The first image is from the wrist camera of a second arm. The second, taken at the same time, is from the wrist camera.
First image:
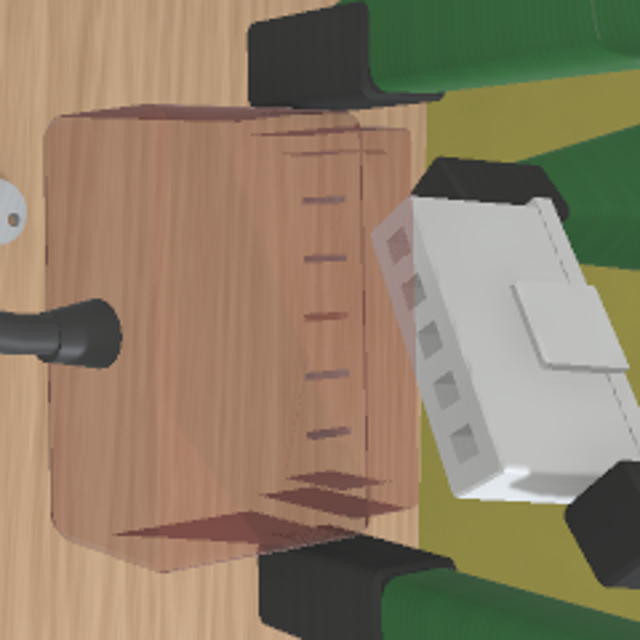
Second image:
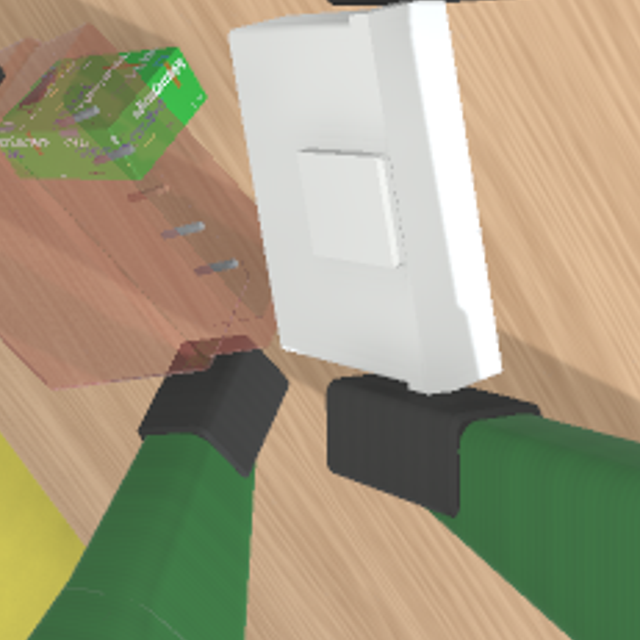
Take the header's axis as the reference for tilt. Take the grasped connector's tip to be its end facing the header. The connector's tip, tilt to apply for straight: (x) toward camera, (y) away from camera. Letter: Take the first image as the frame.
x
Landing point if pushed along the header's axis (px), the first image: (356, 346)
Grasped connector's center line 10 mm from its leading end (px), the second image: (364, 190)
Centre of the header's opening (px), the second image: (177, 184)
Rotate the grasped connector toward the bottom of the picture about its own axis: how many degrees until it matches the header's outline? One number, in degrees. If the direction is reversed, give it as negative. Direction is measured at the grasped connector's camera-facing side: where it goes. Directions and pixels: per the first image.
31
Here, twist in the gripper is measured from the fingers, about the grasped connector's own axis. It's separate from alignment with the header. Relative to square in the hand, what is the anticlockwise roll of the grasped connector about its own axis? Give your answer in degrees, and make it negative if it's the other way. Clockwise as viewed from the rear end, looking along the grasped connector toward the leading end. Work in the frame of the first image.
11
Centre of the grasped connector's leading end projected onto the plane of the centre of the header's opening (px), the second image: (196, 206)
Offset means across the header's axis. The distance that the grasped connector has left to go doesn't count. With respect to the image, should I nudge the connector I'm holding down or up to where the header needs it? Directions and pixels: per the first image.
up
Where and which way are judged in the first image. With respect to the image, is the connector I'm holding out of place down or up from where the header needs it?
down
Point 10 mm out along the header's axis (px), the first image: (418, 309)
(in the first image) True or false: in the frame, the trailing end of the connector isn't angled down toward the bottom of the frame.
False
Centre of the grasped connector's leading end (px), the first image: (429, 340)
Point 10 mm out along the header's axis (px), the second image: (252, 162)
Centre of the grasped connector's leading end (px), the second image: (285, 182)
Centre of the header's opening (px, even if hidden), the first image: (355, 314)
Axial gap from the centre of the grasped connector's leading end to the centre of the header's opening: 11.6 mm
